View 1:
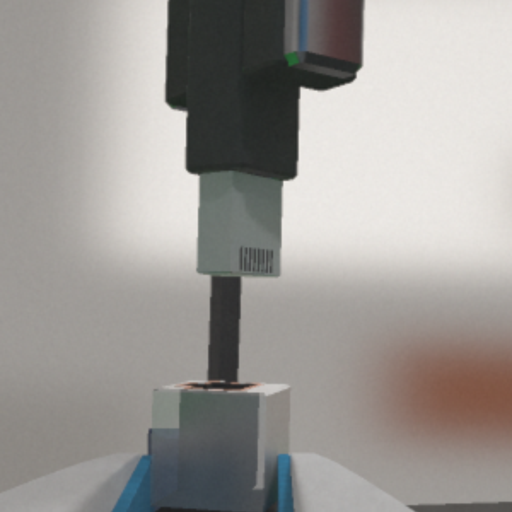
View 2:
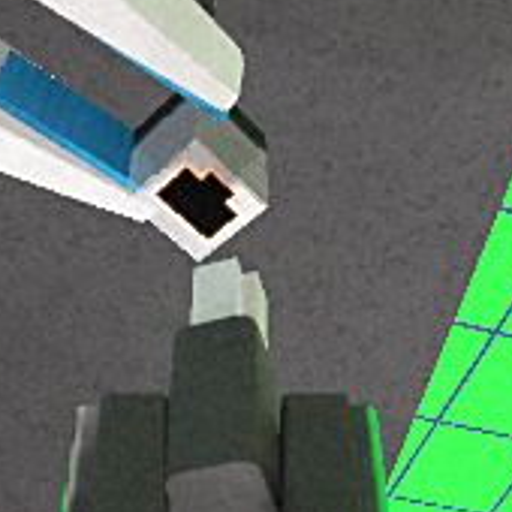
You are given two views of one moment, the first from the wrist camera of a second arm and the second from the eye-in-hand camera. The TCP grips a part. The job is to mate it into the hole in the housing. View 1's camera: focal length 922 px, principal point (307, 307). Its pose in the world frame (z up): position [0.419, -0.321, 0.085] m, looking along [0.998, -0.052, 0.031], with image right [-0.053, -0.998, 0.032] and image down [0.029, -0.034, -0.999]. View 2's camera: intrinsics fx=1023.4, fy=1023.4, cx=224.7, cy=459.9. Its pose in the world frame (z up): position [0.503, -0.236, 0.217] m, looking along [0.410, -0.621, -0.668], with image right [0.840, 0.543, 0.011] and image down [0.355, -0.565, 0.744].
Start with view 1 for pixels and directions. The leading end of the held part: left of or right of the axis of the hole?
right

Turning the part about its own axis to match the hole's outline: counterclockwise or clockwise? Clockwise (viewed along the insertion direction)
counterclockwise

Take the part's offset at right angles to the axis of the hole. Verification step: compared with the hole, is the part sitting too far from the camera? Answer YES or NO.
YES

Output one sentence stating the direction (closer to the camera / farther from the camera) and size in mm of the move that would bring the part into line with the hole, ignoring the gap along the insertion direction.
Move it 7 mm closer to the camera.

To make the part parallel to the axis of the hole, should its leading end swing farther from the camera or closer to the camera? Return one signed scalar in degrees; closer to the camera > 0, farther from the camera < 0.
0
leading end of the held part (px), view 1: (239, 275)
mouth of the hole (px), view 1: (225, 386)
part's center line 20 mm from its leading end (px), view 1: (242, 142)
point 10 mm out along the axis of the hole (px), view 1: (227, 316)
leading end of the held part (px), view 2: (226, 291)
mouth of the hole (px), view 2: (197, 204)
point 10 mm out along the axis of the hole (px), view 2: (195, 241)
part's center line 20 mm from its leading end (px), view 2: (225, 381)
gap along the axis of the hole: 16 mm
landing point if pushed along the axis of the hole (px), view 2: (226, 230)
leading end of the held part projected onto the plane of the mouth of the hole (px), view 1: (236, 382)
